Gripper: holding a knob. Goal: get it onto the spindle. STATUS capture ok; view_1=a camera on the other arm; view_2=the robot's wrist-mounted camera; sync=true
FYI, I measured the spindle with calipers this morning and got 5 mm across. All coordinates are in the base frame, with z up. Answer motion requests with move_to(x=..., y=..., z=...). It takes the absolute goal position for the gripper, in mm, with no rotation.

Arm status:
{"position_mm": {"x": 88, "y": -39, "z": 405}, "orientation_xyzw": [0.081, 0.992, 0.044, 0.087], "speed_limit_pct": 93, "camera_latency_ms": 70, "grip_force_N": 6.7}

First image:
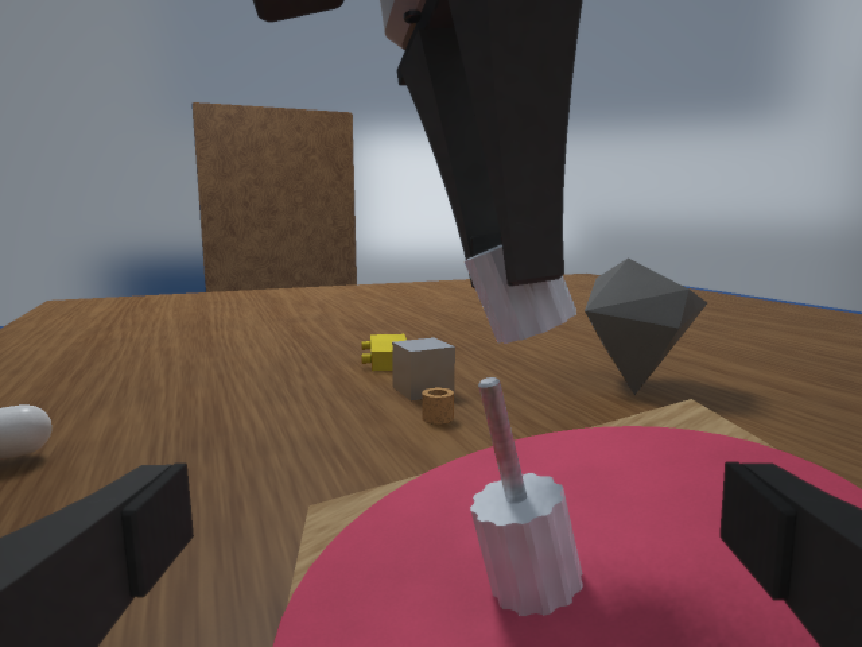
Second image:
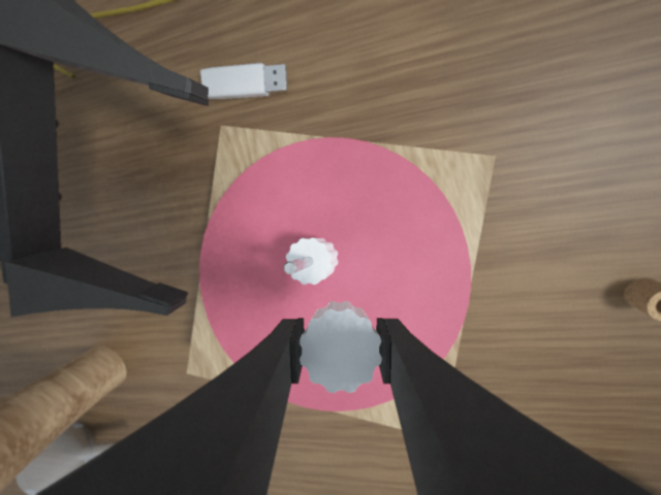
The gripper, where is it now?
{"x": 88, "y": -39, "z": 405}
